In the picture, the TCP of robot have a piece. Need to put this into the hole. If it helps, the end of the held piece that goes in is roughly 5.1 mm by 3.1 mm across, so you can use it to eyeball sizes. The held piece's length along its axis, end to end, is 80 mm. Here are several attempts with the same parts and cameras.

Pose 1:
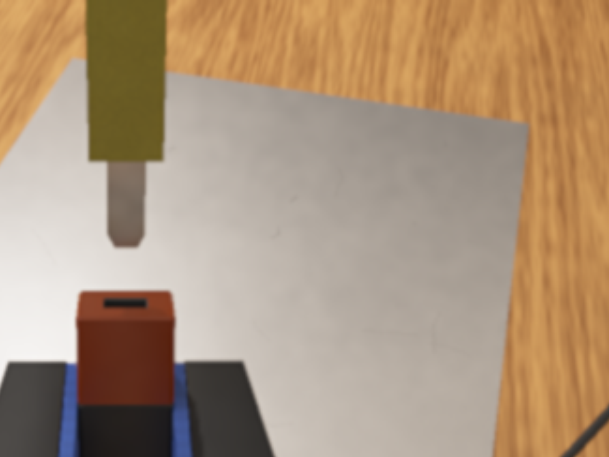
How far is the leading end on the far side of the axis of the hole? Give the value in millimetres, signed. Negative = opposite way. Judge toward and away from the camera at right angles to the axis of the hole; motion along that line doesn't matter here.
2.3
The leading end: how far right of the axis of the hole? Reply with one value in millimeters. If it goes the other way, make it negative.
0.1
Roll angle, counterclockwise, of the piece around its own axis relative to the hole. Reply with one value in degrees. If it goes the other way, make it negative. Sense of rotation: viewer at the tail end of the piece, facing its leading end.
0
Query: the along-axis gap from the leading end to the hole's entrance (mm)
7.3

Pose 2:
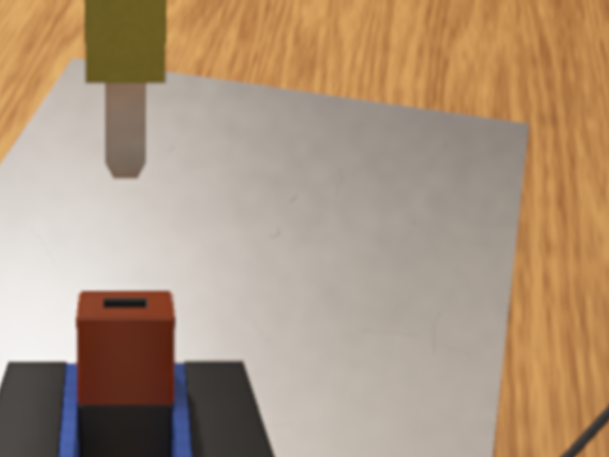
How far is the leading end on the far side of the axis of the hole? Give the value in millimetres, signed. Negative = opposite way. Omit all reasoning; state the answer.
0.0
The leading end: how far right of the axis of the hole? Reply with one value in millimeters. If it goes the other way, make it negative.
0.0
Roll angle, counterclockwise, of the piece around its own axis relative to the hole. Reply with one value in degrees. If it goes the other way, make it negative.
0
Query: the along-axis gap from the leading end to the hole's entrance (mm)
17.1

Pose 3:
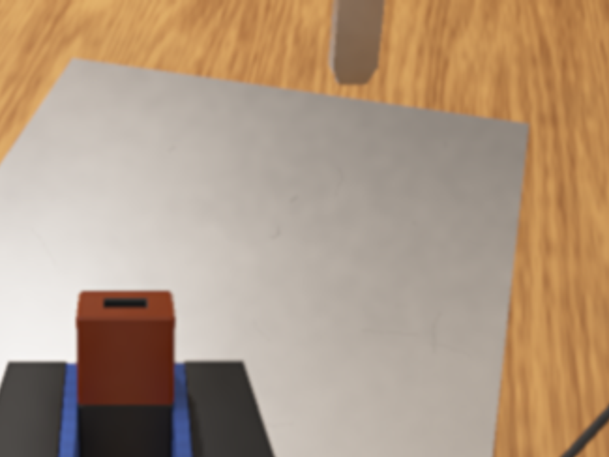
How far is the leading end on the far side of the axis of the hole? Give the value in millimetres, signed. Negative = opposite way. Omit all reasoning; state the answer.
-5.5
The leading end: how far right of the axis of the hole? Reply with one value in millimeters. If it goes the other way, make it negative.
26.9
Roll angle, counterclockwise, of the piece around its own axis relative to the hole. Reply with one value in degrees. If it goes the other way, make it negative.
0
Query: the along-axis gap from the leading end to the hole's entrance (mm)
29.7

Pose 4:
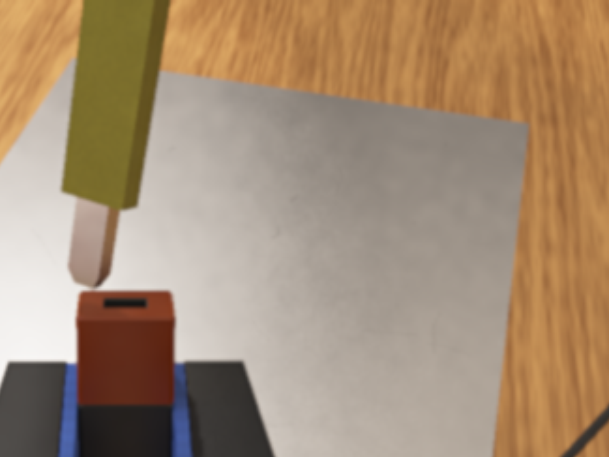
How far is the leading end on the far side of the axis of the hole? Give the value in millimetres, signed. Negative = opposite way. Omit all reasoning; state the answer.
0.5
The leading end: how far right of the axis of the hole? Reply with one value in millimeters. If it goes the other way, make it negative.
-5.2
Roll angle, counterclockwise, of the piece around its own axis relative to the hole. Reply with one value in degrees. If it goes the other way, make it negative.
-33
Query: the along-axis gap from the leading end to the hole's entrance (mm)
2.5

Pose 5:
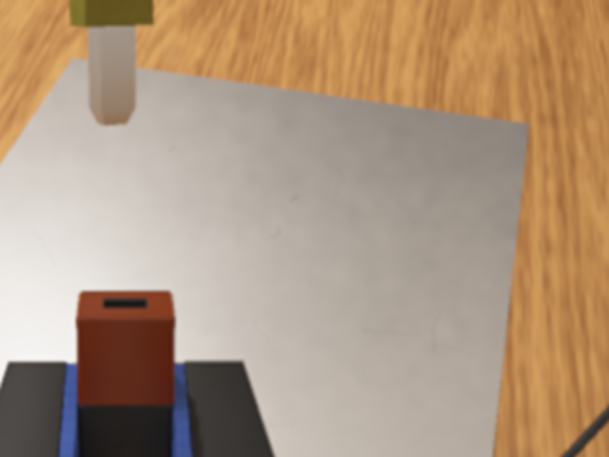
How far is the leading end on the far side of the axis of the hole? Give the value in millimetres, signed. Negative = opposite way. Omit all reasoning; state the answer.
2.6
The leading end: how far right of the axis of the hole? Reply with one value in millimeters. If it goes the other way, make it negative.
-1.7
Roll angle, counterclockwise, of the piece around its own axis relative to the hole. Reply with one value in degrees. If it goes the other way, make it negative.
32
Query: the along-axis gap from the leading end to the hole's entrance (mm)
23.2

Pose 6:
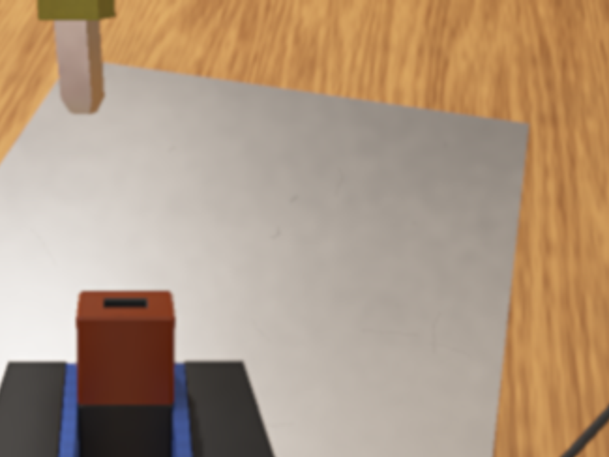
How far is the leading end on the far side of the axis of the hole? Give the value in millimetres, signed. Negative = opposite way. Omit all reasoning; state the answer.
9.8
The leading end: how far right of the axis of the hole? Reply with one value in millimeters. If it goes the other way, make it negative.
-5.4
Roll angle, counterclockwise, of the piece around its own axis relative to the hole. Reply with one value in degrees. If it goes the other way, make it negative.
-34
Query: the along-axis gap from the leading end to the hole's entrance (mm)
23.5

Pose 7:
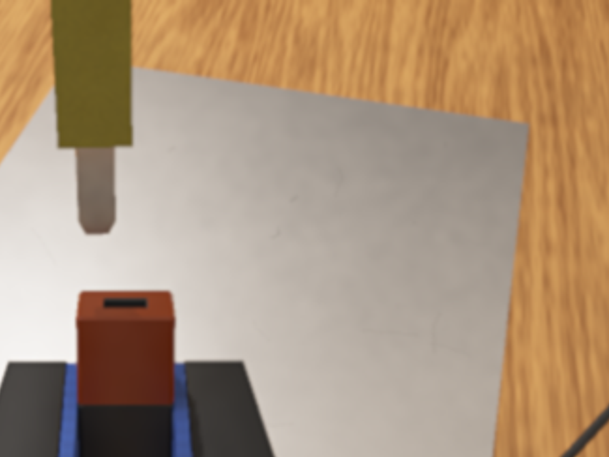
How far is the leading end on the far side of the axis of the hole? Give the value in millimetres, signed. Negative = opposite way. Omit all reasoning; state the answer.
3.8
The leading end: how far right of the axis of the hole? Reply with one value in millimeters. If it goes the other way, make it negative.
-3.8
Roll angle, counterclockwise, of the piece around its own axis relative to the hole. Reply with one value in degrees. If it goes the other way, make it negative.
4
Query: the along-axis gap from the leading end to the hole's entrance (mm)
8.7

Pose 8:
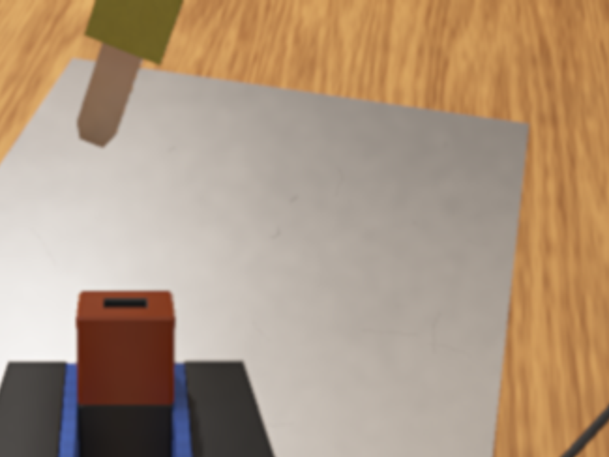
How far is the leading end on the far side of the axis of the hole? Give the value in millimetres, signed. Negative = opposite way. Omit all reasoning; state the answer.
-0.6
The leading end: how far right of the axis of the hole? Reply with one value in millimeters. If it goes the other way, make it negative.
-4.2
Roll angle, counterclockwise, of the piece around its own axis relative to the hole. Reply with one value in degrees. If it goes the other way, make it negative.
-6
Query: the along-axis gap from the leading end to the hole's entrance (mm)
21.6
